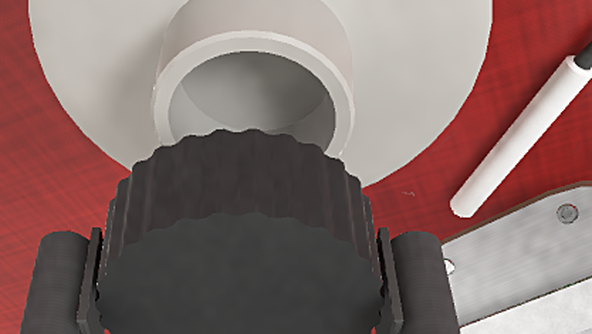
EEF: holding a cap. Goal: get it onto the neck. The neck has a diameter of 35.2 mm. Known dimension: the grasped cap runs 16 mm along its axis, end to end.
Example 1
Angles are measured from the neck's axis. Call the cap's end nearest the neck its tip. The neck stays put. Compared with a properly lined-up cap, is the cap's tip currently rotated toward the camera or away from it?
The tip is rotated 2° away from the camera.
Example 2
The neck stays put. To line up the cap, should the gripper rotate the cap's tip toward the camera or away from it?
Rotate the tip 2° toward the camera.
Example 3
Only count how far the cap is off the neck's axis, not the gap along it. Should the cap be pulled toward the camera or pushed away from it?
pulled
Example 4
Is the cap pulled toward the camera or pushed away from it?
pushed
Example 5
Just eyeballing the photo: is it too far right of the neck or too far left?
It's too far left.
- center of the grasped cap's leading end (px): x=239, y=233
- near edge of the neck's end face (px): x=258, y=37
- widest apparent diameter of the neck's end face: 196 px
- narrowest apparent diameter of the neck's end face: 154 px
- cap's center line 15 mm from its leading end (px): x=239, y=309
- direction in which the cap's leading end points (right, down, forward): [0.00, -0.79, 0.61]
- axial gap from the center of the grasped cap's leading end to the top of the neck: 2.27 cm
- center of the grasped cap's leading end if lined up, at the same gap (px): x=245, y=221
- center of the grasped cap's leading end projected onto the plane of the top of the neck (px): x=247, y=135
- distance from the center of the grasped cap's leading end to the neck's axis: 0.29 cm
